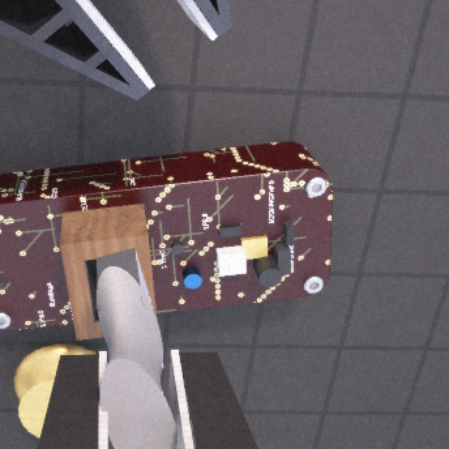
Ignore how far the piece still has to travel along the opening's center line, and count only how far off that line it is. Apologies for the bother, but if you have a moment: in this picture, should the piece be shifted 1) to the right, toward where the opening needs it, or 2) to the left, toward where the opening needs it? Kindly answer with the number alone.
2

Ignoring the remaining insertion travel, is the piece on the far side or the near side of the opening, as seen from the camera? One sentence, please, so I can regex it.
It is on the near side.

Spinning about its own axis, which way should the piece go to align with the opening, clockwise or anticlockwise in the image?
It should go clockwise.

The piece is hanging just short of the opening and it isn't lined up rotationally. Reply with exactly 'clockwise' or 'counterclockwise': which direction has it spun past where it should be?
counterclockwise

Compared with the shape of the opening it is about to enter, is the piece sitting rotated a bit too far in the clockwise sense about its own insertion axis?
No

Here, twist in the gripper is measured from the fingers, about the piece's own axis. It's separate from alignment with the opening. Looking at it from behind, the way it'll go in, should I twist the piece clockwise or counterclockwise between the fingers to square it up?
clockwise

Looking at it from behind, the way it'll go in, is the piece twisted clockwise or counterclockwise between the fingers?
counterclockwise
